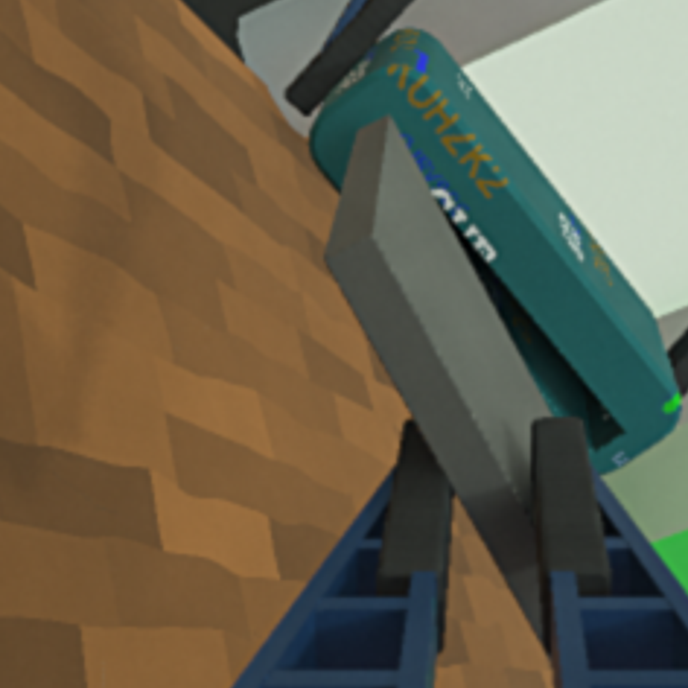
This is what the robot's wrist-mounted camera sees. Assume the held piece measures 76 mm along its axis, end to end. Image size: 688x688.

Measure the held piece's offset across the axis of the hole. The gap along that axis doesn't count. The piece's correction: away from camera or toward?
Away from the camera.

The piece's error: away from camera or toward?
Toward the camera.

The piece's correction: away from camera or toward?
Away from the camera.

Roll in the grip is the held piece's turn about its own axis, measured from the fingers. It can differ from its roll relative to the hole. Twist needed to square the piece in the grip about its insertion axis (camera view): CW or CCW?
CW

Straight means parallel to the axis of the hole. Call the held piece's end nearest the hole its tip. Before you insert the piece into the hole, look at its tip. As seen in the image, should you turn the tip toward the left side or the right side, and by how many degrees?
The right side, 3.0 degrees

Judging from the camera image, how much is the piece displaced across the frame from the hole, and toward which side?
3.6 mm toward the left

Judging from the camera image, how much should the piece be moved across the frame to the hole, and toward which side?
3.6 mm toward the right

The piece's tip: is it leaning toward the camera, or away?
away

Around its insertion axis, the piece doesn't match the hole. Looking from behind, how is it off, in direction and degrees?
Clockwise by 10.3°

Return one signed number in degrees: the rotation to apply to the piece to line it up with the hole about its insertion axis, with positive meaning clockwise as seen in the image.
-10.3

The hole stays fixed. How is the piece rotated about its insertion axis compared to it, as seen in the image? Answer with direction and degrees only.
clockwise 10.3 degrees
